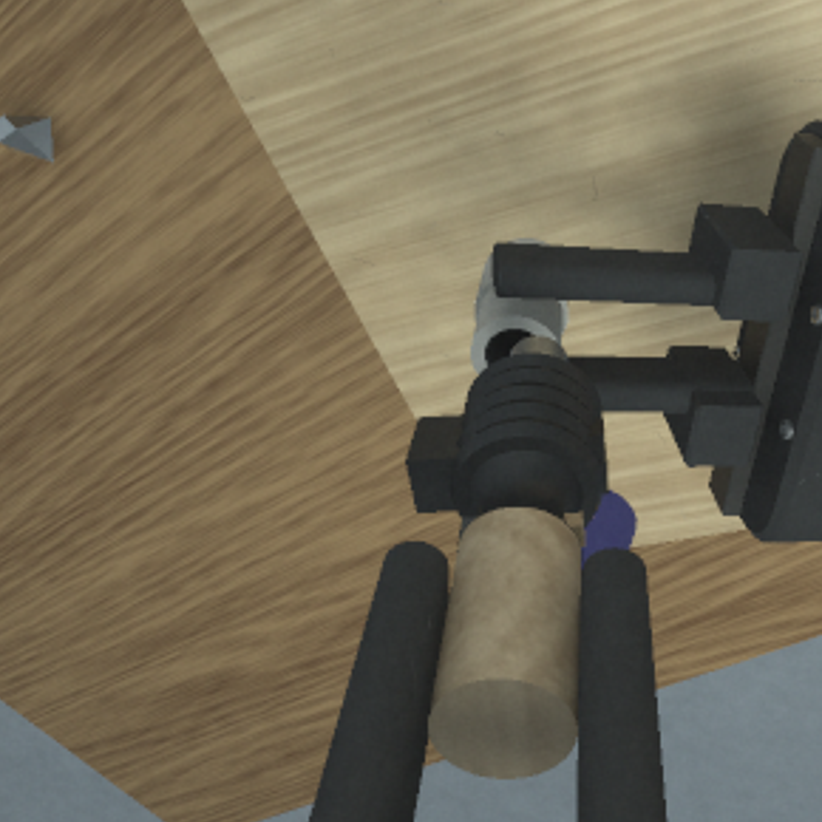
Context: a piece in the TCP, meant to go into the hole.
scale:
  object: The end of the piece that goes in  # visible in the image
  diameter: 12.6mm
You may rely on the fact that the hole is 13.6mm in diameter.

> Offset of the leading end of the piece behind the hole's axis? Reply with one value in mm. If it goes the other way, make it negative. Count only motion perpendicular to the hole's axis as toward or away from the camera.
-11.9

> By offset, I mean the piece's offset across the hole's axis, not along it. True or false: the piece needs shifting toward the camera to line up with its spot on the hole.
False

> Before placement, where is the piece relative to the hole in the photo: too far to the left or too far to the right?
It's too far to the right.

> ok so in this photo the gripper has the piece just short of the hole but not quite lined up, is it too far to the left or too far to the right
too far to the right
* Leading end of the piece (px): (538, 359)
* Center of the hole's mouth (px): (515, 355)
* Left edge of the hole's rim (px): (487, 352)
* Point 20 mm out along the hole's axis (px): (507, 407)
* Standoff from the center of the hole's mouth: 18.1 mm
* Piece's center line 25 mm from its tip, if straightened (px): (531, 436)
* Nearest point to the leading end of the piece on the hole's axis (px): (508, 402)
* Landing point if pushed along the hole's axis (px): (542, 315)
